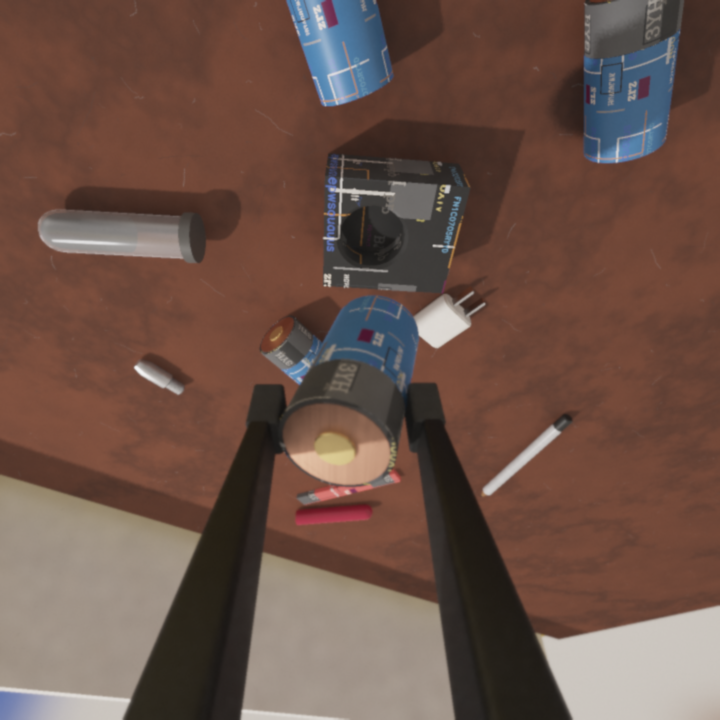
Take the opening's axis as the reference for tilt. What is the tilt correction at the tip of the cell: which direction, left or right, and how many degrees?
Left, 11.8°

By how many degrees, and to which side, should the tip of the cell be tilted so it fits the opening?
11.8° to the left

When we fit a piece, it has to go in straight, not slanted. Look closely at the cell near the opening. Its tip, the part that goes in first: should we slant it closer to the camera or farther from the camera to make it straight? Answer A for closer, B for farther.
A

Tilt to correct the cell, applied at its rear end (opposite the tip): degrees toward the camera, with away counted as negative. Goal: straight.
-10.9°
